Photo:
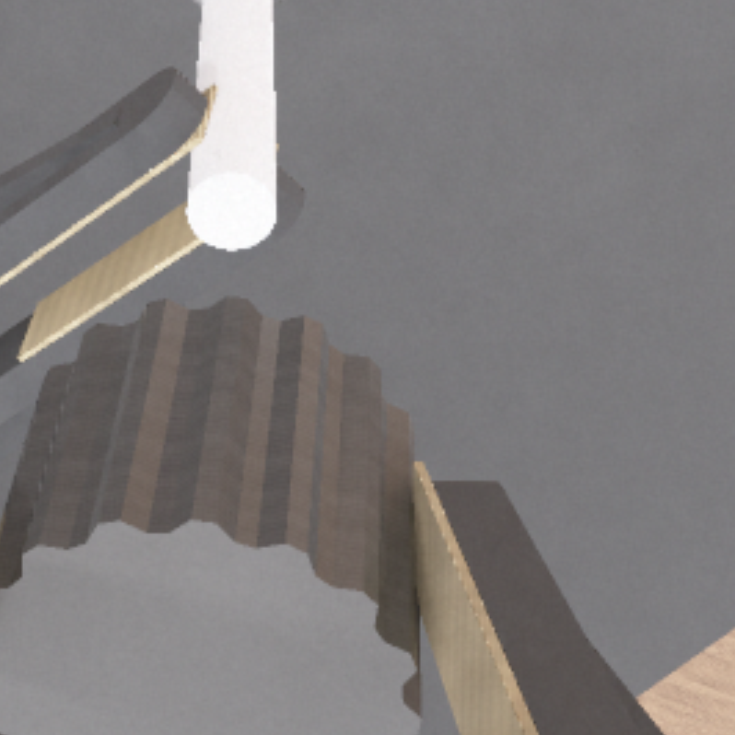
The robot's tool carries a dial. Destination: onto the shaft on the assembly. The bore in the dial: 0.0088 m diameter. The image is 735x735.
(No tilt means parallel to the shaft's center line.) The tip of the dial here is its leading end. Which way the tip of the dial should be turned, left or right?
It should be turned to the left.
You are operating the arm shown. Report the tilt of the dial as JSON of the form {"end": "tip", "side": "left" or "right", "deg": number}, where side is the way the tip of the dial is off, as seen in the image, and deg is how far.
{"end": "tip", "side": "right", "deg": 4}
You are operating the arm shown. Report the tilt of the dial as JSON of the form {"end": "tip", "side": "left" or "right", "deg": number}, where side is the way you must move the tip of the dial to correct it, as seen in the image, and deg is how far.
{"end": "tip", "side": "left", "deg": 4}
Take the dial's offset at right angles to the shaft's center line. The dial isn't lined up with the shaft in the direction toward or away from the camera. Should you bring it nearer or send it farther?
Nearer
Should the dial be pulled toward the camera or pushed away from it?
pulled
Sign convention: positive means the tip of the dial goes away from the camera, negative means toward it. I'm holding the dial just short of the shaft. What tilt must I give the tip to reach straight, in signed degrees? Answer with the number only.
2
